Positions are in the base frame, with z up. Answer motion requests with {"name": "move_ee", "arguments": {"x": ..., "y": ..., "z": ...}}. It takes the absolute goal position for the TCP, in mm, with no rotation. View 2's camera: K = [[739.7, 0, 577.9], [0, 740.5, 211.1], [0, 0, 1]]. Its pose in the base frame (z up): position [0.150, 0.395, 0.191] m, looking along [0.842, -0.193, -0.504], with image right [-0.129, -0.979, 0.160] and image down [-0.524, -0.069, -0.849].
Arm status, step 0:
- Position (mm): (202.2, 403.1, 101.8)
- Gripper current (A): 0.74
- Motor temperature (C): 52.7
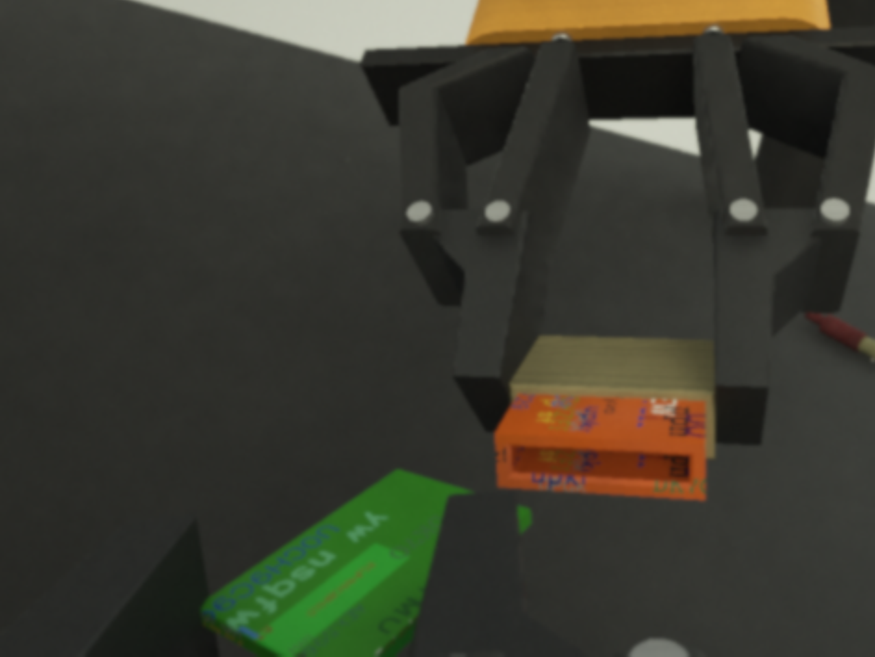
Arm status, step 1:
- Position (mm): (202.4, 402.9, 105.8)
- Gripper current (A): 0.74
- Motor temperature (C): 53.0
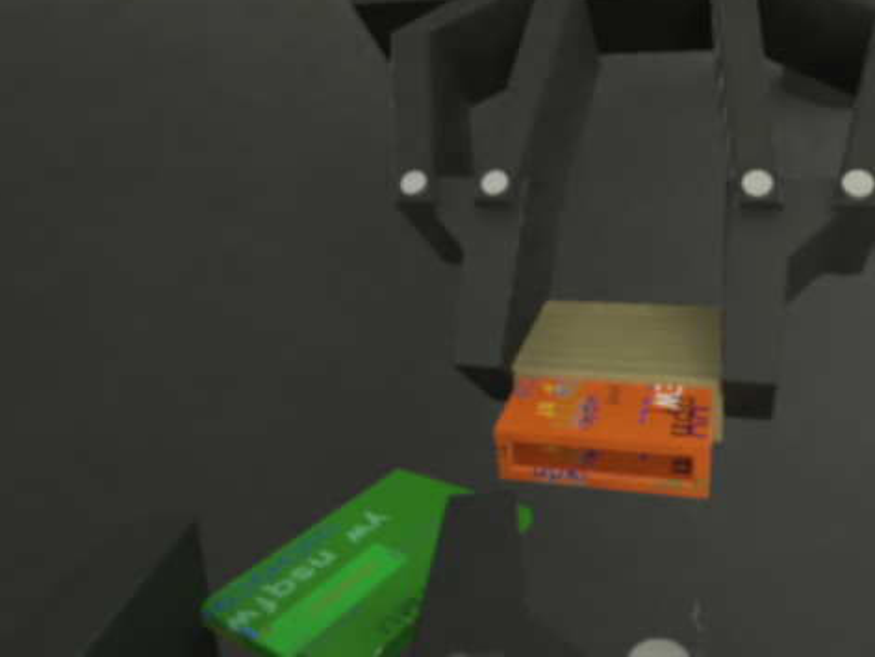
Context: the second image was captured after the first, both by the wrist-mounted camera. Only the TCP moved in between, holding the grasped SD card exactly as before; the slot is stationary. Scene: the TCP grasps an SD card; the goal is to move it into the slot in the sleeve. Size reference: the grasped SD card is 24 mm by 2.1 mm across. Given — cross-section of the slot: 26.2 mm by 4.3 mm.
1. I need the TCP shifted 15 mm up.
{"name": "move_ee", "arguments": {"x": 202.4, "y": 402.9, "z": 120.8}}
